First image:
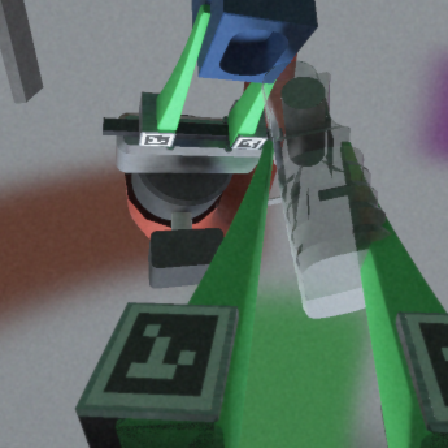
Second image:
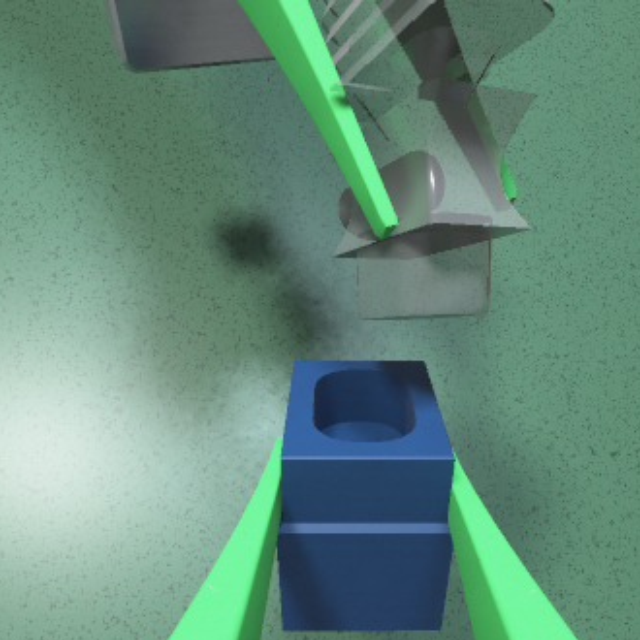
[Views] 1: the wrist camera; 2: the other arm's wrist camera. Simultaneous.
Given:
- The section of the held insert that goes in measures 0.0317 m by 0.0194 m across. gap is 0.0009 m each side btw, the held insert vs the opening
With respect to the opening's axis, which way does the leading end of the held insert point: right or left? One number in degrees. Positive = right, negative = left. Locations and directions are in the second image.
4
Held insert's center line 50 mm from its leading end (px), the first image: (325, 219)
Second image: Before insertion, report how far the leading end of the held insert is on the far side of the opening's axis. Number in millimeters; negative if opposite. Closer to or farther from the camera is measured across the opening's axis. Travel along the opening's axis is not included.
6
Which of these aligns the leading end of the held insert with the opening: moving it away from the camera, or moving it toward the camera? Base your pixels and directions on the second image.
Toward
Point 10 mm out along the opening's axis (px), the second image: (364, 358)
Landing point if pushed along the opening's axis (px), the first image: (286, 51)
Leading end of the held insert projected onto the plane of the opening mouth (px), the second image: (413, 391)
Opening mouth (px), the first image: (252, 55)
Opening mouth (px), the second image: (363, 401)
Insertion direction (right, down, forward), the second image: [0.00, 0.84, 0.55]
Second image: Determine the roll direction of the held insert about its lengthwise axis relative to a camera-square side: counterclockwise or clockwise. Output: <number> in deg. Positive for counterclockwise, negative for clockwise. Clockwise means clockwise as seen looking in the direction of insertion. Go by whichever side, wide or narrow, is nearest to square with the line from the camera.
31
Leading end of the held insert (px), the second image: (419, 317)
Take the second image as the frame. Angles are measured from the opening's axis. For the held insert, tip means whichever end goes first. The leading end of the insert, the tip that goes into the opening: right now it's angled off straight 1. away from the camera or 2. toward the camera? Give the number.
2
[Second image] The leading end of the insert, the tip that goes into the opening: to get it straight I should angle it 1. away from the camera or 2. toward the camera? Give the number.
1
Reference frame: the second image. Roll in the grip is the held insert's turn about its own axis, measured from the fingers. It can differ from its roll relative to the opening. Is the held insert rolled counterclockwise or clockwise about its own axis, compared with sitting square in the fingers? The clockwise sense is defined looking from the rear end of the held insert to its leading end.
Counterclockwise
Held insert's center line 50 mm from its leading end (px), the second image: (420, 45)
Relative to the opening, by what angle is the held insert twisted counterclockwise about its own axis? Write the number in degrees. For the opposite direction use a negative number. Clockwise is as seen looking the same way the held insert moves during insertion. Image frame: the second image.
23
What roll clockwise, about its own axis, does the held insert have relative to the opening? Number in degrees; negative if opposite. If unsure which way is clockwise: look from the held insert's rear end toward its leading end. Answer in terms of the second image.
-23
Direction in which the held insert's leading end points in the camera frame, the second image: [0.02, 0.98, 0.21]
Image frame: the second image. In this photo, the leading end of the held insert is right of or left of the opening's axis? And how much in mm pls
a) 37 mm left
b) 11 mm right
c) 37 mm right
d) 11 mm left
b
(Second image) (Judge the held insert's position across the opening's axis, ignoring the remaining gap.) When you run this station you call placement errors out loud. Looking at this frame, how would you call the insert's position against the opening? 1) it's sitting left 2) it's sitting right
2
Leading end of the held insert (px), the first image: (290, 93)
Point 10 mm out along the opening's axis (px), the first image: (254, 79)
